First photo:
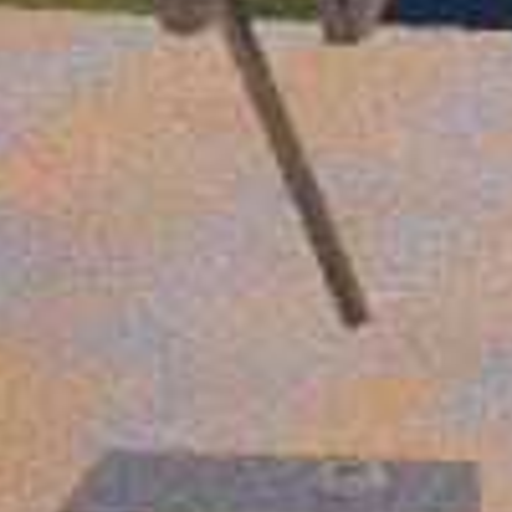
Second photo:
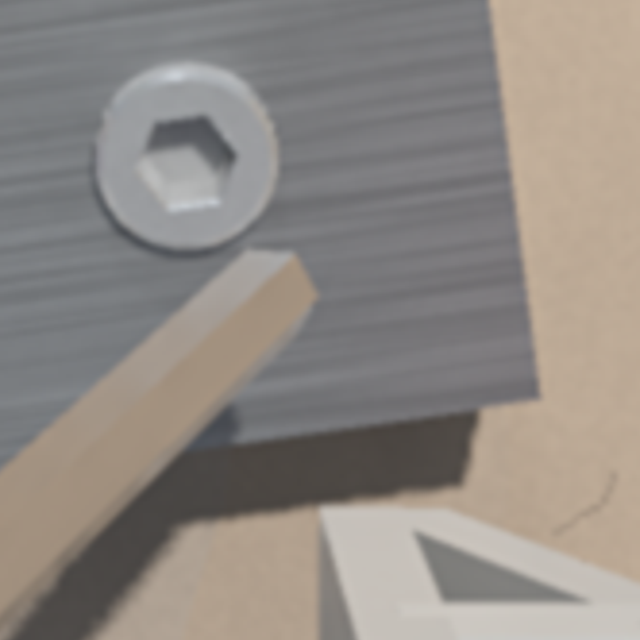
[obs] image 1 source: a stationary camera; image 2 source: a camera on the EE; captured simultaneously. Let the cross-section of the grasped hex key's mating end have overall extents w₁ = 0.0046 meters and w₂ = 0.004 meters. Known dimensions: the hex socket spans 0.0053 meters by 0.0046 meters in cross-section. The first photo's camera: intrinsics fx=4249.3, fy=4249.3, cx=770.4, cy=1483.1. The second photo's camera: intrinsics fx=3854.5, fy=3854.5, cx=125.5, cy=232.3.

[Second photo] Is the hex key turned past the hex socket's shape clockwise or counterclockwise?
clockwise
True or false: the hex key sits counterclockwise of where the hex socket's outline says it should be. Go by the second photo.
False.
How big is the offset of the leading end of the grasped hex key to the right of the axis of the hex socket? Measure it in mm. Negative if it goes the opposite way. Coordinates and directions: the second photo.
3.7
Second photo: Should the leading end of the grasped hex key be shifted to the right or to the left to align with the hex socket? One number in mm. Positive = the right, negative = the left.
-3.7
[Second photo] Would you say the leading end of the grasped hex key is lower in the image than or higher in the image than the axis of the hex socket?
Lower
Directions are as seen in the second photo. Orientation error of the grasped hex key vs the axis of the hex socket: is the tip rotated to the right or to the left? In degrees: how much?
Right, 19°
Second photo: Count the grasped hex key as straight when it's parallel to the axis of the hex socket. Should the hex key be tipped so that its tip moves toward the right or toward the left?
Its tip should move toward the left.
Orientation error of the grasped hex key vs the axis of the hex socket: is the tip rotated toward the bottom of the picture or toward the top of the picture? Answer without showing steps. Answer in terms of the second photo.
Up
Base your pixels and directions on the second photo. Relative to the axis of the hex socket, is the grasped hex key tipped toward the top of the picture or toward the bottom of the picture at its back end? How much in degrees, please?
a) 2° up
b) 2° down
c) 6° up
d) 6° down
b
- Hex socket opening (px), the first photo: [350, 469]
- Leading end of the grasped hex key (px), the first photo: [359, 324]
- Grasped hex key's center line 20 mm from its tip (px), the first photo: [305, 193]
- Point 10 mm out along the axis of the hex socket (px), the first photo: [345, 404]
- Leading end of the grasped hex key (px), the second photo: [272, 291]
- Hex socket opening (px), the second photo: [187, 161]
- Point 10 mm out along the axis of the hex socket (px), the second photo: [190, 205]
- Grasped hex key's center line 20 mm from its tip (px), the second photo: [133, 423]
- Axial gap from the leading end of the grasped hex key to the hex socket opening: 22.5 mm
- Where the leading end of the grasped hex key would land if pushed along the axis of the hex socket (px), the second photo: [257, 183]
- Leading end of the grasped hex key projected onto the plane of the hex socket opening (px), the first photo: [370, 474]
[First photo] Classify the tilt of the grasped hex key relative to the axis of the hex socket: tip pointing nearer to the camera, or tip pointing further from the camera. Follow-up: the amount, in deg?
Nearer, 5°
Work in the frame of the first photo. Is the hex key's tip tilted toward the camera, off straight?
Yes.
